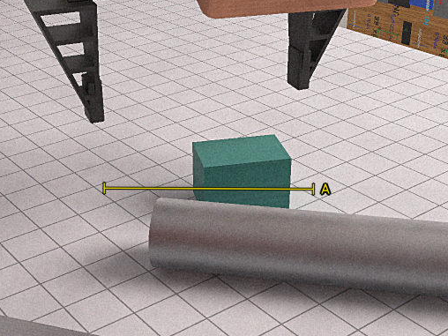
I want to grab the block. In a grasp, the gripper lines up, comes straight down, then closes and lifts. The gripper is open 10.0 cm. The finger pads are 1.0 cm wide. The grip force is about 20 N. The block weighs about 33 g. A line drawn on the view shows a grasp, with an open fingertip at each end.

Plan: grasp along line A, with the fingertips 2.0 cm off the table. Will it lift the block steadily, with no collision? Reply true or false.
false
